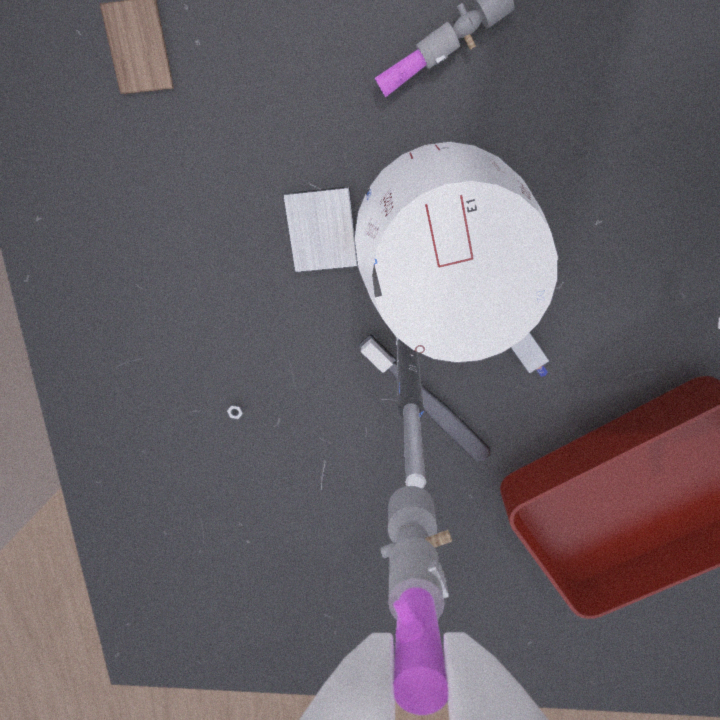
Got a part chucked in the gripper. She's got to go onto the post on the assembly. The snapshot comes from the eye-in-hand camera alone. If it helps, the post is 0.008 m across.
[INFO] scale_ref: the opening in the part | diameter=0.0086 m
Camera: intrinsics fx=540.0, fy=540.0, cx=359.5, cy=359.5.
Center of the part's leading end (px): x=411, y=506
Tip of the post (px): x=415, y=483
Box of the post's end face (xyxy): [407, 476, 423, 490]
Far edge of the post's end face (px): x=416, y=490
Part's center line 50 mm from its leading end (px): x=416, y=600
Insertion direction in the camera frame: [0.06, -0.38, 0.92]
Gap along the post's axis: 27.6 mm
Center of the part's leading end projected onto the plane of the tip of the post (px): x=409, y=461
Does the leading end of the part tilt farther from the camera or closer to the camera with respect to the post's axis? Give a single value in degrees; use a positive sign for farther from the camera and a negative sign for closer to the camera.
10
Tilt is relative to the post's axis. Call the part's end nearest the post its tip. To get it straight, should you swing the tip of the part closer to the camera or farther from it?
closer
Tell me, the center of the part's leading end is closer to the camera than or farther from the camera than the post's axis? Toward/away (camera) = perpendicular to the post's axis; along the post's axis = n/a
Closer
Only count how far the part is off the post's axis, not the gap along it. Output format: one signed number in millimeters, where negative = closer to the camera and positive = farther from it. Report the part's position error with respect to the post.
-10.2
